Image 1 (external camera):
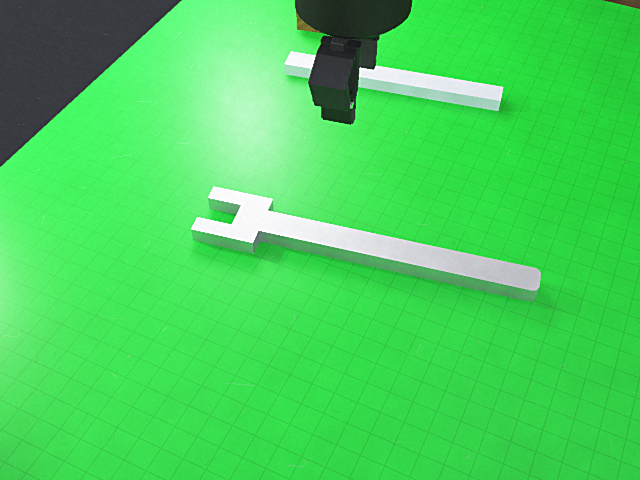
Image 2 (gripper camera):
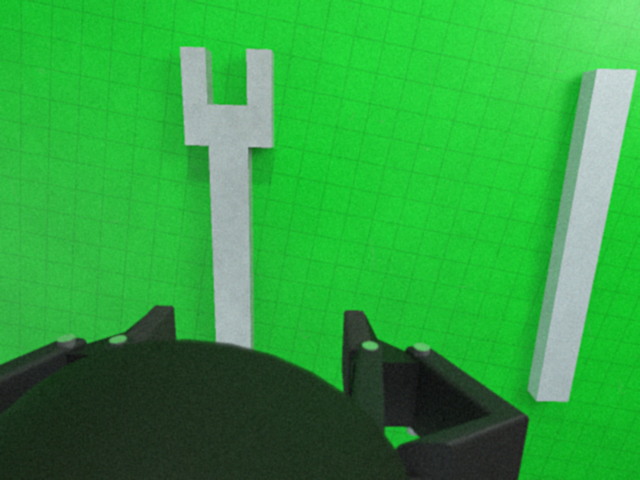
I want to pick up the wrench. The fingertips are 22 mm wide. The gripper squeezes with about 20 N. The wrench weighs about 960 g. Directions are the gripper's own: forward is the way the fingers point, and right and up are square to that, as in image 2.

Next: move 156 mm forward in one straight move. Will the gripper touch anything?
Yes.

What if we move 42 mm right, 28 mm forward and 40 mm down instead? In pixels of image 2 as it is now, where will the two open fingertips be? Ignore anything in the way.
(294, 386) and (426, 389)

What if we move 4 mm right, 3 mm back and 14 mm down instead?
(187, 374) and (352, 378)
